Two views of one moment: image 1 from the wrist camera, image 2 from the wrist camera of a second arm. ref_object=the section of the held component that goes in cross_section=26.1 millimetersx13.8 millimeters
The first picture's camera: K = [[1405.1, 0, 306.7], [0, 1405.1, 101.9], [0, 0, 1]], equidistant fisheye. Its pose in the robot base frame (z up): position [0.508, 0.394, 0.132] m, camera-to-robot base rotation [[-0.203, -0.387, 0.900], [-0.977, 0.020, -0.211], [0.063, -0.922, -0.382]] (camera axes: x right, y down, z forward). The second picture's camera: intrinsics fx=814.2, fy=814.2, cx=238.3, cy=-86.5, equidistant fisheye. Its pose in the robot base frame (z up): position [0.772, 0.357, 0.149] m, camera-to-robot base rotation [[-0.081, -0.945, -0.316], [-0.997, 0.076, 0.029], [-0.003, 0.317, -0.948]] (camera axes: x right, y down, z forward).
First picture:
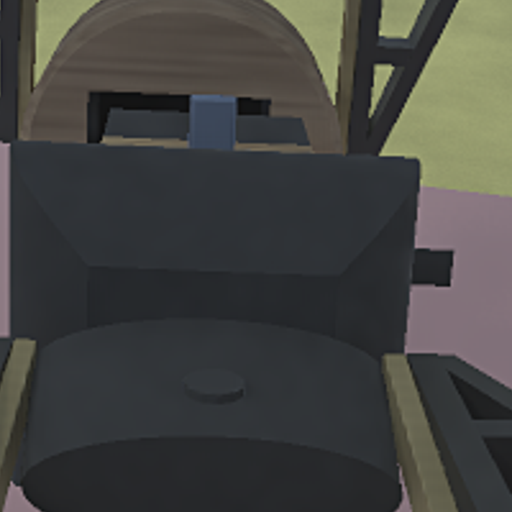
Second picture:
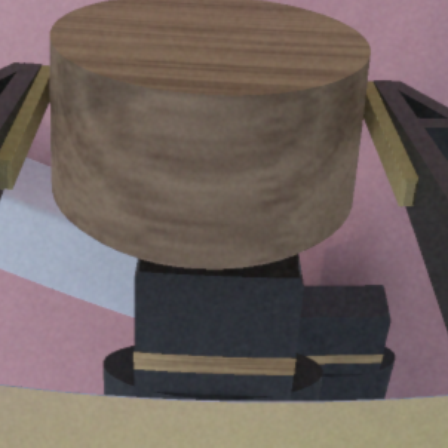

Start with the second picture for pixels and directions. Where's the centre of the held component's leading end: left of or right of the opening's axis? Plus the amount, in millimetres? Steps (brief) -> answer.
Leading end at (219, 253), opening at (198, 200)
Gap along the axis ≈ 9.6 mm
Pushed straight in, it lands at (222, 202)
Its miss has a component of 24.8 px right
Scale that way ≈ 6.45 px/mm
Offset = 24.8 / 6.45 = 3.8 mm
Final answer: 3.8 mm right

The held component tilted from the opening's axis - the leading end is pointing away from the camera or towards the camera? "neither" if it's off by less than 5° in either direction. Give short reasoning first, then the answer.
Leading end at (219, 253)
30 mm back along its center line: (212, 388)
If it were straight, that would be at (211, 388)
The difference has a component of 0.2 px away from the camera
At about 3.61 px/mm, that's 0.2 / 3.61 = 0.1 mm
Its rear end leans asin(0.1 / 30) = 0° that way
Final answer: neither
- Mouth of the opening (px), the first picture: (177, 141)
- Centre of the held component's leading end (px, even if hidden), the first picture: (203, 159)
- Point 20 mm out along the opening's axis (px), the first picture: (174, 180)
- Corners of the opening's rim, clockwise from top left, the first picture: (88, 90), (271, 98), (265, 192), (85, 183)
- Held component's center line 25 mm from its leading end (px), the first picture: (205, 215)
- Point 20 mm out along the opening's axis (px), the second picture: (193, 302)
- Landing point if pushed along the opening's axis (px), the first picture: (203, 141)
